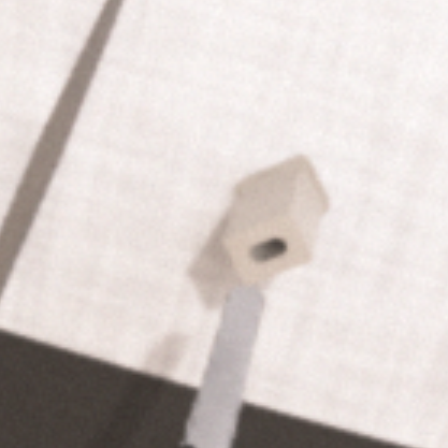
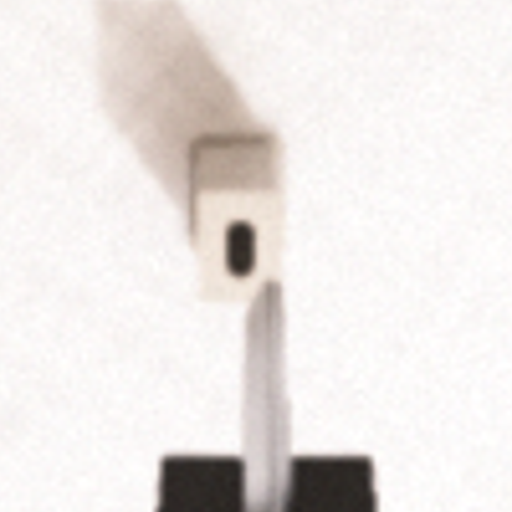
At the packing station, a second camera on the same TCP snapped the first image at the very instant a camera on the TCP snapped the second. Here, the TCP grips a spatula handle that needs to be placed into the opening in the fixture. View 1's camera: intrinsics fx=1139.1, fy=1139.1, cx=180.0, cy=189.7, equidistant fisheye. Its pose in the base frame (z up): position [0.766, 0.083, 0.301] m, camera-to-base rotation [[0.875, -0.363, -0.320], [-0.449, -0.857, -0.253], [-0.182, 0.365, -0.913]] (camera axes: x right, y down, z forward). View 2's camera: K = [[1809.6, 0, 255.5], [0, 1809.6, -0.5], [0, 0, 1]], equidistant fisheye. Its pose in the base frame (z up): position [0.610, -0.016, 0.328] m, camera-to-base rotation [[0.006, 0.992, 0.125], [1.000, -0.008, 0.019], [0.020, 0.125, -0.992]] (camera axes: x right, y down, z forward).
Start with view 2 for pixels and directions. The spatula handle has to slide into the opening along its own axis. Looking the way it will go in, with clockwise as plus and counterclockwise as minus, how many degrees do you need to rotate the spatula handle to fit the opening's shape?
-27°
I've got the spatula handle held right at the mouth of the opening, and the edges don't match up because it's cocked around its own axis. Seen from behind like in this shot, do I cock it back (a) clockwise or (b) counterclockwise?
b
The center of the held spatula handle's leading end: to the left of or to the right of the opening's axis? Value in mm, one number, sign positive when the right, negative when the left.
3
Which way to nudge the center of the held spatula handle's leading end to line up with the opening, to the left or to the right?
left
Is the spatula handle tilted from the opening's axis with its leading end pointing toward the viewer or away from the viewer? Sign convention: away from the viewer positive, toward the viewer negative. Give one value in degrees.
0
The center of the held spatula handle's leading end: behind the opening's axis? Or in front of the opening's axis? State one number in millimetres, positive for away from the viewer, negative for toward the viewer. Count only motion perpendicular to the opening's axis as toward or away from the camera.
0
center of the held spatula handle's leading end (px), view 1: (248, 290)
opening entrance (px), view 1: (268, 250)
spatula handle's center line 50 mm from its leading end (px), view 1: (215, 410)
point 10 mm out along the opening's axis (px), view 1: (263, 267)
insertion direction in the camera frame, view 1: [0.18, -0.37, 0.91]
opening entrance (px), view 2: (240, 249)
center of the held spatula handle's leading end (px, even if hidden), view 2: (263, 298)
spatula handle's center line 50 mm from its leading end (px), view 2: (265, 412)
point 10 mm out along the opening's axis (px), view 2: (241, 265)
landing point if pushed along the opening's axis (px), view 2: (259, 249)
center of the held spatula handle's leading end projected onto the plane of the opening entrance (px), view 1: (263, 240)
